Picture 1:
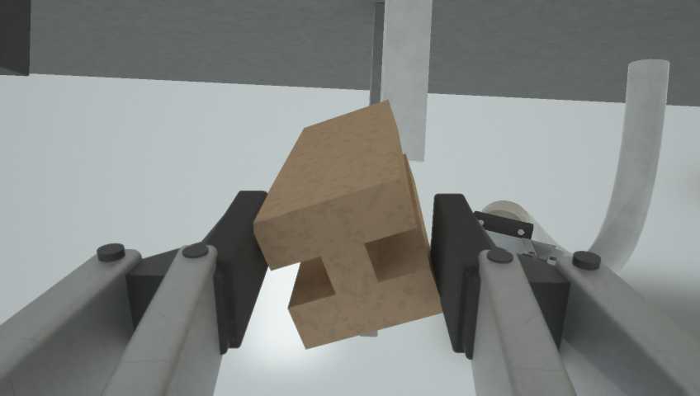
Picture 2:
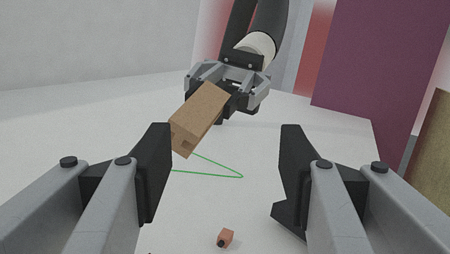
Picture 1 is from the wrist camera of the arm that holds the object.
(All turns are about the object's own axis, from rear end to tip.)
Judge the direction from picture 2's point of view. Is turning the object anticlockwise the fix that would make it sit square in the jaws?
Yes

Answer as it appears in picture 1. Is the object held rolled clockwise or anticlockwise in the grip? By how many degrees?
Anticlockwise, 20 degrees

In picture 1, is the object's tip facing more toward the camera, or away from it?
Away

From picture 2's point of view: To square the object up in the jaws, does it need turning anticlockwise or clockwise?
Anticlockwise

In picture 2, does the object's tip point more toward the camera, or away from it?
Toward
